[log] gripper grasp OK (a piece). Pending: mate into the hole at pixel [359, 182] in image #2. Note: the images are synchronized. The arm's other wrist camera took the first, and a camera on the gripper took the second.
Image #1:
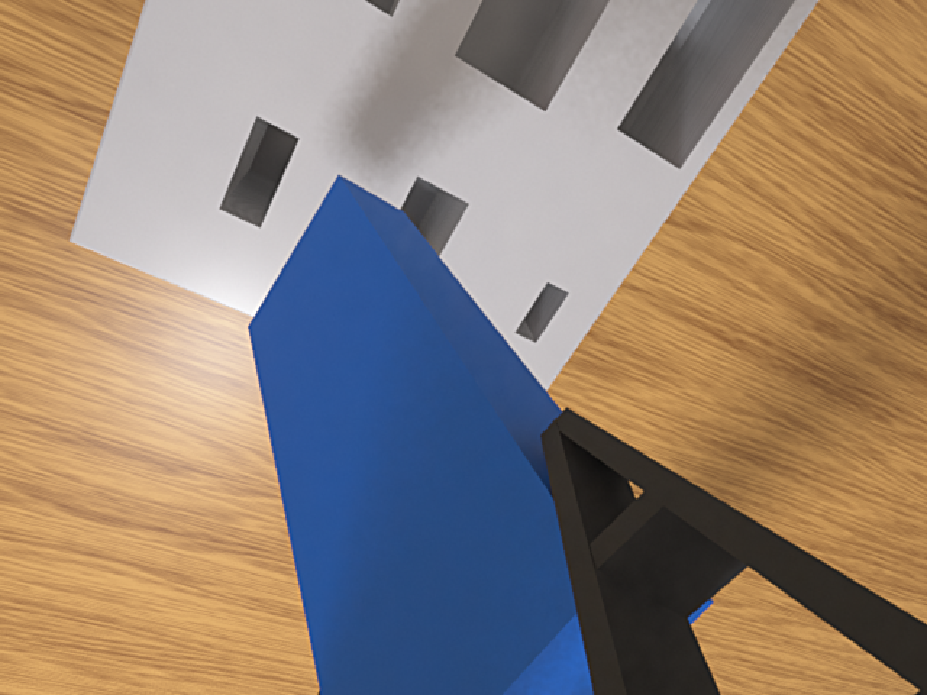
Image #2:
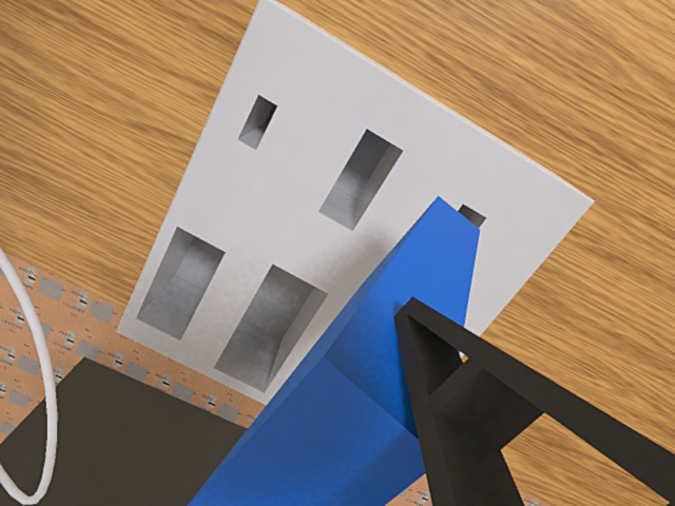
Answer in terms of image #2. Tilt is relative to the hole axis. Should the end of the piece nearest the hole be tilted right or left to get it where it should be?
left
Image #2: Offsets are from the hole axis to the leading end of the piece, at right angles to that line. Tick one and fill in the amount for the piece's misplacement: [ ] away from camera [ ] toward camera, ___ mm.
Away from camera, 14 mm
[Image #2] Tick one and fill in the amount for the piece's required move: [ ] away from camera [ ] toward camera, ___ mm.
Toward camera, 14 mm
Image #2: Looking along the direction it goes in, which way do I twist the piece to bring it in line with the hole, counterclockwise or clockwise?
Twist it 5.9° counterclockwise.
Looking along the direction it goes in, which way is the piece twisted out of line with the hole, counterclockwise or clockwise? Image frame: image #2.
It's twisted 5.9° clockwise out of line.
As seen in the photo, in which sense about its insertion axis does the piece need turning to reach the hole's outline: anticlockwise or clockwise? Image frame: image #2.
anticlockwise
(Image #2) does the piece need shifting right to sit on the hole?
no
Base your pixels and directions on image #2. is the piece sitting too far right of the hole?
yes
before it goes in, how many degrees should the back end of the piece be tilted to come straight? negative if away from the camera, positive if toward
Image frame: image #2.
-7.2°
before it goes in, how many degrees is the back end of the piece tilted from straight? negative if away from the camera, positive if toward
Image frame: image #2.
+7.2°
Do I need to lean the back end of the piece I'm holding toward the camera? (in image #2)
No.
